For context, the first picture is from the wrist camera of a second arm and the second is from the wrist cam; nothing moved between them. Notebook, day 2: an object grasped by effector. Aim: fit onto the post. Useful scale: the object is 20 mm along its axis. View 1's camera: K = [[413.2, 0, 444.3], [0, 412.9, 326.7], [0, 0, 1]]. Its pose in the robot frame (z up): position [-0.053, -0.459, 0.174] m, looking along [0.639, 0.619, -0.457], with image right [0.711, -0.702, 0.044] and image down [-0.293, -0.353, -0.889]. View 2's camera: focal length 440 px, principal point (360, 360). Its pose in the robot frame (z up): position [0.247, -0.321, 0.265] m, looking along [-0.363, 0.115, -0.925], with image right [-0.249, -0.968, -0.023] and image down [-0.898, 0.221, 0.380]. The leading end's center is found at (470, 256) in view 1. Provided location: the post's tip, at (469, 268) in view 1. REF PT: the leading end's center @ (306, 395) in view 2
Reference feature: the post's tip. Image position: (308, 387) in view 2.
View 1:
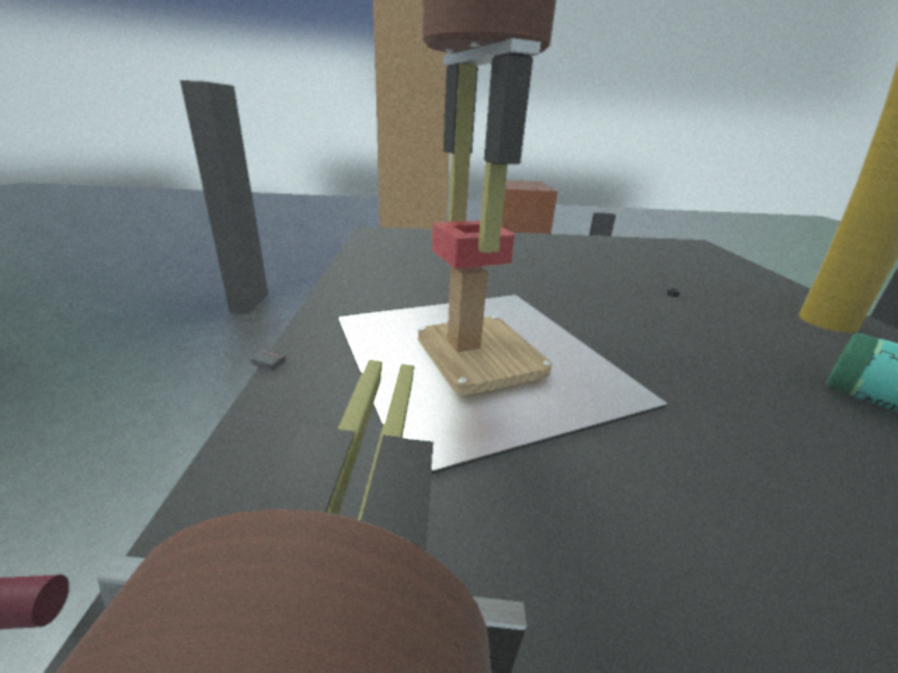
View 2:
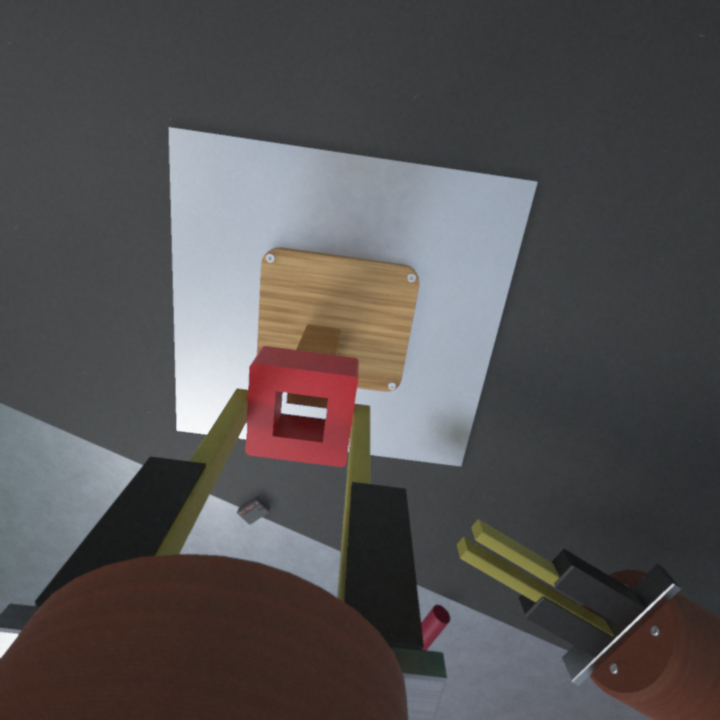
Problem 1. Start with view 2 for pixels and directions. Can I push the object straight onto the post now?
Yes. It's lined up and straight, so push it straight on.
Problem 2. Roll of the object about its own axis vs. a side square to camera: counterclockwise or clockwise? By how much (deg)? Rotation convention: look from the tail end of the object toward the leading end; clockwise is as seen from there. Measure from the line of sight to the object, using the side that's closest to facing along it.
Counterclockwise, 10°
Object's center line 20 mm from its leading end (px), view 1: (472, 228)
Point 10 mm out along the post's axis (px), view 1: (470, 255)
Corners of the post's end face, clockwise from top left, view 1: (450, 265), (475, 263), (488, 271), (462, 274)
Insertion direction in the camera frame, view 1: [-0.04, 0.89, 0.46]
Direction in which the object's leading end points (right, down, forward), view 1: [-0.04, 0.89, 0.46]
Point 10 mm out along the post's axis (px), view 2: (305, 397)
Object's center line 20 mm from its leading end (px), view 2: (299, 417)
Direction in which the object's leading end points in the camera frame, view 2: [0.02, -0.38, 0.92]
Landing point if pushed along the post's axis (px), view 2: (308, 387)
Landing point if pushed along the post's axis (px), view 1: (469, 268)
